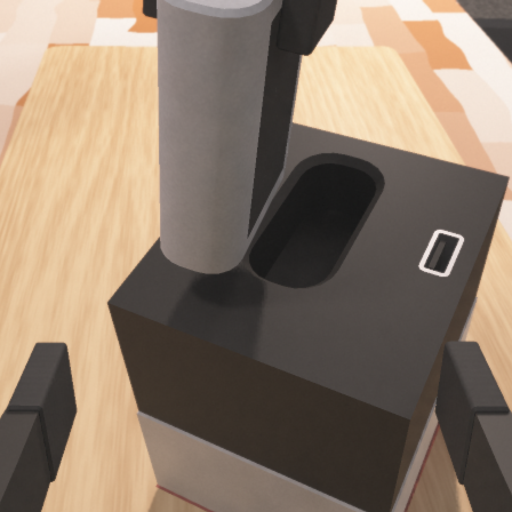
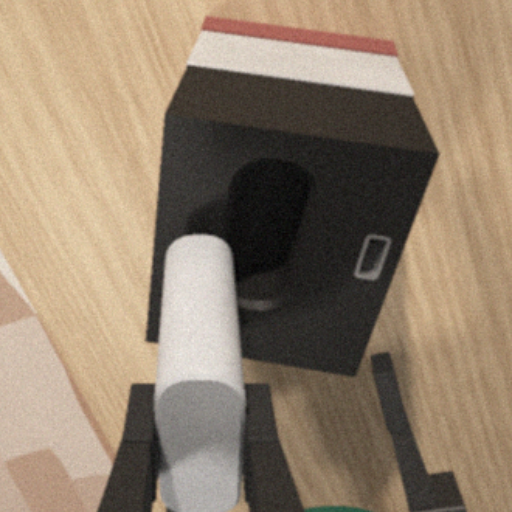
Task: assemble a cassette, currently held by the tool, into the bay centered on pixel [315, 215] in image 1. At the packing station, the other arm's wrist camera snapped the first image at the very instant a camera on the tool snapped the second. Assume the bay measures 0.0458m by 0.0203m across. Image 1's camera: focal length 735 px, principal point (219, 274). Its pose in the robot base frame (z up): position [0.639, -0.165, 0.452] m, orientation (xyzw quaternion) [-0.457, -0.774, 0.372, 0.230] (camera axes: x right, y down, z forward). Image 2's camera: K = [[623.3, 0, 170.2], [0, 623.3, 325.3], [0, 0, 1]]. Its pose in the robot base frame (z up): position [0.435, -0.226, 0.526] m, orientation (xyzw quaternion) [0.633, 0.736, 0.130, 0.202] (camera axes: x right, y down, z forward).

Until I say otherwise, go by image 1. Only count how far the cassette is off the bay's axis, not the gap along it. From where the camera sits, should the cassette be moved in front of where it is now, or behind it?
behind

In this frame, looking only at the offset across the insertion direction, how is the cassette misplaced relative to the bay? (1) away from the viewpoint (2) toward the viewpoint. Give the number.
2

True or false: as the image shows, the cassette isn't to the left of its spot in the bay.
False

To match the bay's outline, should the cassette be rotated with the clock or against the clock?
with

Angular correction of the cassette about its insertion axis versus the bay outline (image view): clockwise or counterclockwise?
clockwise

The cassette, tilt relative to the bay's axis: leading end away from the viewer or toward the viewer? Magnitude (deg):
away, 0.6°

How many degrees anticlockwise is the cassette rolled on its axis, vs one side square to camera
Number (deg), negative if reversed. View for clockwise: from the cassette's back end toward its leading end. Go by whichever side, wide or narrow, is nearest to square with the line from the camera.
-17.5

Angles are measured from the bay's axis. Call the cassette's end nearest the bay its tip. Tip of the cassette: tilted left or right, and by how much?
Left by 7.1°
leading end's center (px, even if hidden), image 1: (225, 206)
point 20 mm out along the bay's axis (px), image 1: (317, 150)
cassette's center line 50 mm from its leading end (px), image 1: (241, 3)
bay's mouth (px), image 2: (262, 240)
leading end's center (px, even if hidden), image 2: (199, 301)
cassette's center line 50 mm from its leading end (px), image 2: (199, 420)
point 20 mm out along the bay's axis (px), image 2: (259, 278)
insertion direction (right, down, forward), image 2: [0.15, -0.61, 0.78]
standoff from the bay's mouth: 11.4 mm
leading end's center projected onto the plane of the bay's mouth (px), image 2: (203, 279)
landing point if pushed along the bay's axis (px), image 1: (228, 241)

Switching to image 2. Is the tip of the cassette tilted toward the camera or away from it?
away

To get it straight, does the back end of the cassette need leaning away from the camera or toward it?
Away from the camera

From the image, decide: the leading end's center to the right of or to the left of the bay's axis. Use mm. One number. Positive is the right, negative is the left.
-15.8
